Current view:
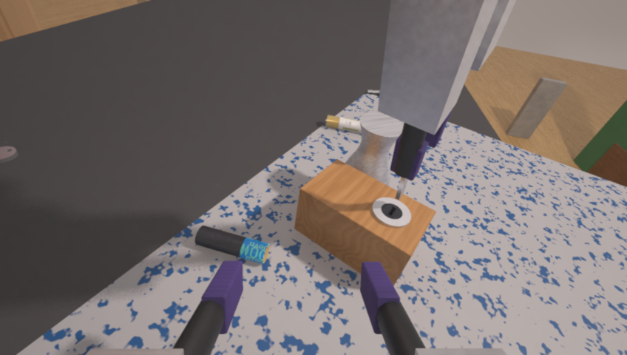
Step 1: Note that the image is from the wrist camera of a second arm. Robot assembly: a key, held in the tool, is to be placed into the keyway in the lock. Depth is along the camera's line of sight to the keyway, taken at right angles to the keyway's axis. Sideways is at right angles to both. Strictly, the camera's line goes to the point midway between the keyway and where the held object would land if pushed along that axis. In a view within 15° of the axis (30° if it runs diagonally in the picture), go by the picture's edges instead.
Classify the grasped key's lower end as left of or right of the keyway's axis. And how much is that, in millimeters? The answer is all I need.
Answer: right, 0.7 mm

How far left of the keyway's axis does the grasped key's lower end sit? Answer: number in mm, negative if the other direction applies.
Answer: -0.7

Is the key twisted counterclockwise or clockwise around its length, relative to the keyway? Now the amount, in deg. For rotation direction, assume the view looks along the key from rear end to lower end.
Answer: Can't tell exactly from this view: probably between 22 degrees clockwise and 6 degrees counterclockwise. A closer look or another angle would help.

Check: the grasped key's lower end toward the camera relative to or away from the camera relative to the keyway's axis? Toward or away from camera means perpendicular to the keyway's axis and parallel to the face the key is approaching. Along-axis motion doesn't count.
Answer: away

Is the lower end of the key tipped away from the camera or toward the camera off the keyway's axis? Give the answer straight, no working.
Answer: away

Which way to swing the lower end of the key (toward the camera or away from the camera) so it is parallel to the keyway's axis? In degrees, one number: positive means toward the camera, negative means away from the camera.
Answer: 20

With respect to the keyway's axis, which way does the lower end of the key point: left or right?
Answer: right

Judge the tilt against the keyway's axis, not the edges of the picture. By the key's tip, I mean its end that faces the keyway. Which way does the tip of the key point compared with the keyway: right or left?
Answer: Right
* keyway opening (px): (391, 211)
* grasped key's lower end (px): (399, 196)
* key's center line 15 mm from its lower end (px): (403, 184)
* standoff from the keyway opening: 8.2 mm
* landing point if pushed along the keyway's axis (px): (395, 205)
